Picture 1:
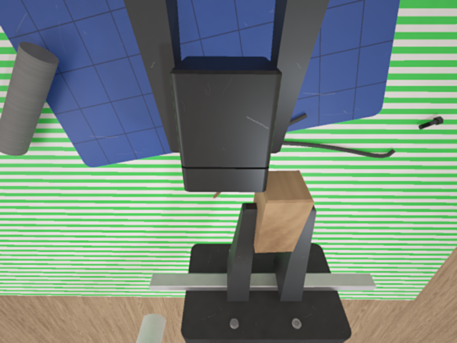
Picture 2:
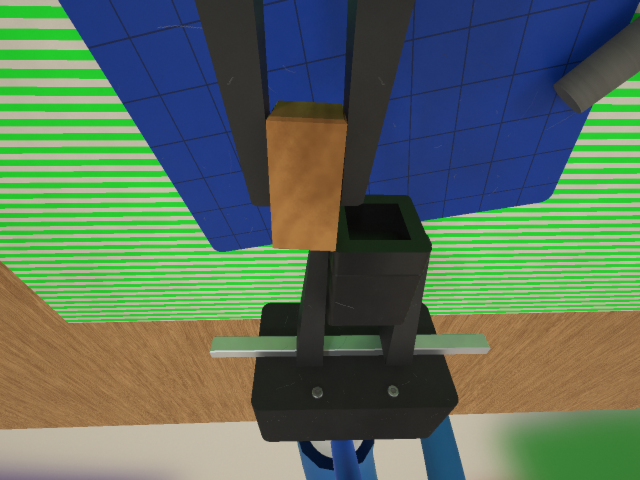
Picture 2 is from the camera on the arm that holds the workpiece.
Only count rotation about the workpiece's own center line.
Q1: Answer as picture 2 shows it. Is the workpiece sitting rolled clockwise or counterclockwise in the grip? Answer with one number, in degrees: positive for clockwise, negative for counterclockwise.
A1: 3.3
